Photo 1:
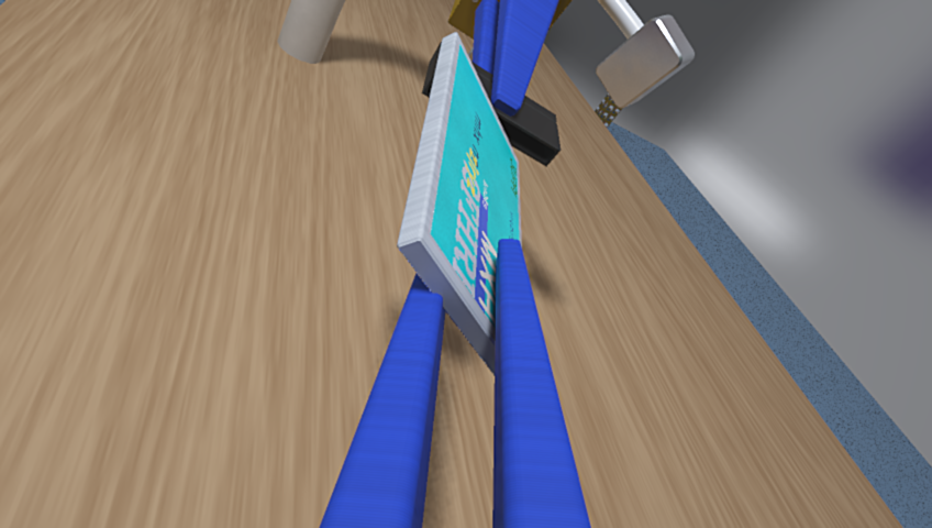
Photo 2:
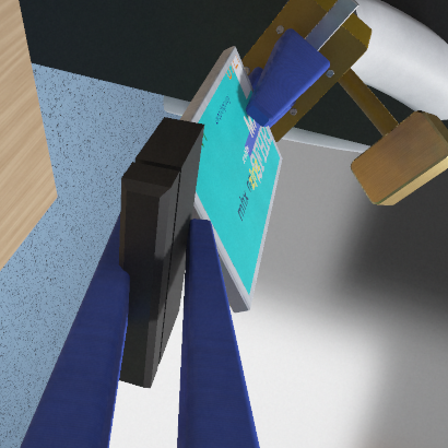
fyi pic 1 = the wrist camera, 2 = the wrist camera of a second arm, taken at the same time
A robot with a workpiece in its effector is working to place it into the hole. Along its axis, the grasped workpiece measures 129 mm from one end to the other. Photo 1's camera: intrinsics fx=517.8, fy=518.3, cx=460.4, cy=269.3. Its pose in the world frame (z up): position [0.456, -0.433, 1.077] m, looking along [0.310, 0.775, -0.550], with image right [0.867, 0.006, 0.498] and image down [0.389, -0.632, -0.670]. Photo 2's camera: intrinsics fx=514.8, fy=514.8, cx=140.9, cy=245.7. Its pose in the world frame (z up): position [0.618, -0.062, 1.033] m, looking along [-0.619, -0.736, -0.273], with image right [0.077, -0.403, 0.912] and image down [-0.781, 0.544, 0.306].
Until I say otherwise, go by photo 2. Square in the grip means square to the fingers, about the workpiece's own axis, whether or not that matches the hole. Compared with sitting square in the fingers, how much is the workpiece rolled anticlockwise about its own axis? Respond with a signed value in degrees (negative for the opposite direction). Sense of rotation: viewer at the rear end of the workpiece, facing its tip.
28
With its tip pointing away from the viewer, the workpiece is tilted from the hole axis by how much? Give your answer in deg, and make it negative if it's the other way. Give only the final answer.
0
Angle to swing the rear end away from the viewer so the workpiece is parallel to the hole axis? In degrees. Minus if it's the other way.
0
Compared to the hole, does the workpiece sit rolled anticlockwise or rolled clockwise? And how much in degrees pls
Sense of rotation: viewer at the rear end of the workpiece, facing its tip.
Clockwise, 33 deg
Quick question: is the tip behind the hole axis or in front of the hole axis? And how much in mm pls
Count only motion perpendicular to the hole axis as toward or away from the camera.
Behind, 9.4 mm
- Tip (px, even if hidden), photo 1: (483, 105)
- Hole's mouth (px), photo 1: (493, 123)
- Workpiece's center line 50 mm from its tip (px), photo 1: (480, 167)
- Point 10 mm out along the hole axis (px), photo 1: (493, 133)
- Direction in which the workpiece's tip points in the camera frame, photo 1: [0.06, -0.70, 0.71]
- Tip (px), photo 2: (204, 241)
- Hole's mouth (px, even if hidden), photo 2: (173, 225)
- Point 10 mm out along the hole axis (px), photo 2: (180, 209)
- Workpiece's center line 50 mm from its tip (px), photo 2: (228, 175)
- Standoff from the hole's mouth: 10.6 mm
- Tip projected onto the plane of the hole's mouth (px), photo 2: (197, 259)
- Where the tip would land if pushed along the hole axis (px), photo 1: (484, 94)
